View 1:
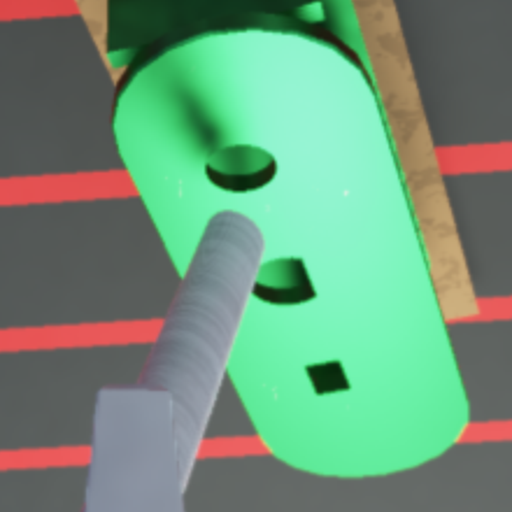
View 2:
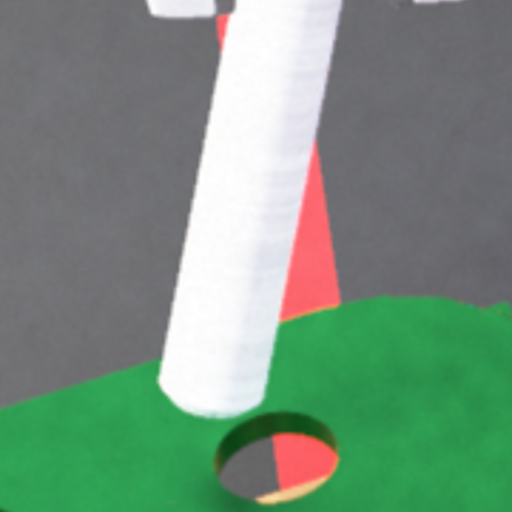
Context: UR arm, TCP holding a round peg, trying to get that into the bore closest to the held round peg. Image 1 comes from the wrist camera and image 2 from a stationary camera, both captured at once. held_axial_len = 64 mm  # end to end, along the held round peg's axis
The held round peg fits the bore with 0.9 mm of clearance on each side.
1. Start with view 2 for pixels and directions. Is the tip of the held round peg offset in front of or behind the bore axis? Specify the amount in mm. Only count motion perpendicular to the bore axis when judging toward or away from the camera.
behind, 1.5 mm
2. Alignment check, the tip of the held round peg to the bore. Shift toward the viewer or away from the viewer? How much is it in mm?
toward, 1.5 mm
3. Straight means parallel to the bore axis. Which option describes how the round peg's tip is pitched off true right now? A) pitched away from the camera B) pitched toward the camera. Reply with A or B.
B
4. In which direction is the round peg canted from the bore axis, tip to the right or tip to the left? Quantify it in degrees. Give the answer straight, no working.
left, 18.8 degrees
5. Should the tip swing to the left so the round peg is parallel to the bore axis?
no
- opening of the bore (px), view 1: (241, 169)
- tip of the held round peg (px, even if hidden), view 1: (237, 232)
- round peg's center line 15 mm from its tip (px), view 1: (204, 316)
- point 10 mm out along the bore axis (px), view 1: (249, 238)
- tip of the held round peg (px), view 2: (209, 401)
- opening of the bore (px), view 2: (275, 456)
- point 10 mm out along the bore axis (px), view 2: (261, 369)
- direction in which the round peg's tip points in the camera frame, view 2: [-0.22, 0.93, 0.29]
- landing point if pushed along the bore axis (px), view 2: (217, 453)
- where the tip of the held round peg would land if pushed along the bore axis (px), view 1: (233, 191)
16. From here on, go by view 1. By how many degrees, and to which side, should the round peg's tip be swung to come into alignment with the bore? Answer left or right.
18.8 degrees, left
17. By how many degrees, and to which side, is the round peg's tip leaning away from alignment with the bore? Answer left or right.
18.8 degrees, right
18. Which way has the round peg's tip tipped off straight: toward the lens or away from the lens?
Away from the lens, by 19.7°.
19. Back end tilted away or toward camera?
toward
